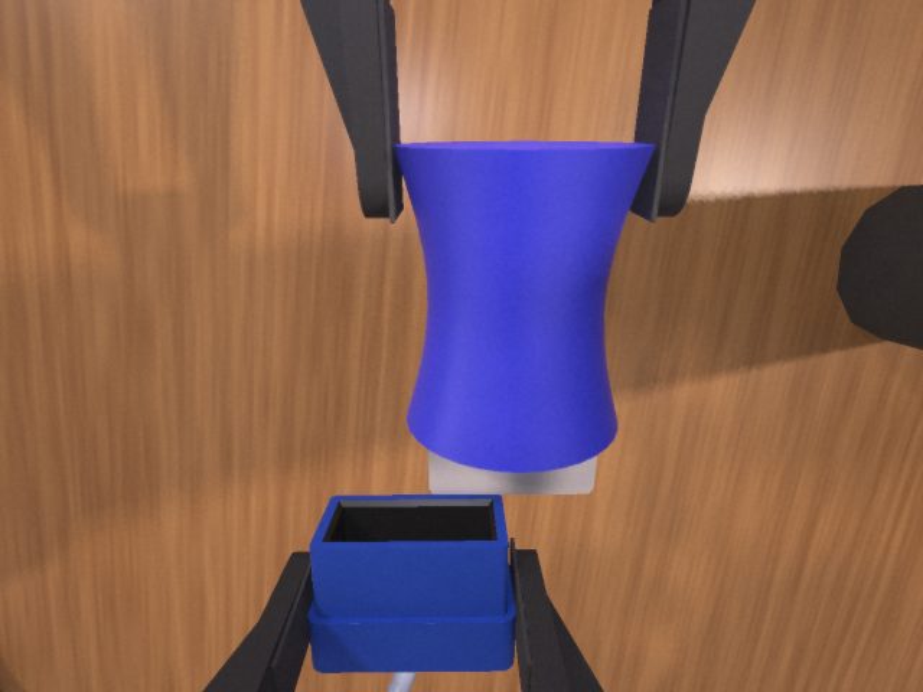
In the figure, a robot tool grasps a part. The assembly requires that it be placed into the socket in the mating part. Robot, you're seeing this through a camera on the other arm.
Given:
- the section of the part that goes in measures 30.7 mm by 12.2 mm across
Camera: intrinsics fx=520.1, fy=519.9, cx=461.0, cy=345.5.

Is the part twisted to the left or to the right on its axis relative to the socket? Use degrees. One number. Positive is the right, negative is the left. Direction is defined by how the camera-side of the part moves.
0

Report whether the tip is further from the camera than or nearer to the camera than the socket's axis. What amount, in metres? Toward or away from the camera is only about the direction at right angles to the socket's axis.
Further, 0.0005 m

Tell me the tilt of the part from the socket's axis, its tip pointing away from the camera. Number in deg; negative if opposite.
9
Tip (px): (508, 475)
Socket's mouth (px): (412, 519)
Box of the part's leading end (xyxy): [433, 457, 588, 494]
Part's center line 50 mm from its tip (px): (518, 219)
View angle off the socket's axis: 57°
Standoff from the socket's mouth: 0.0093 m
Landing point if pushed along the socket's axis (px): (507, 516)
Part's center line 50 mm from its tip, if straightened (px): (512, 215)
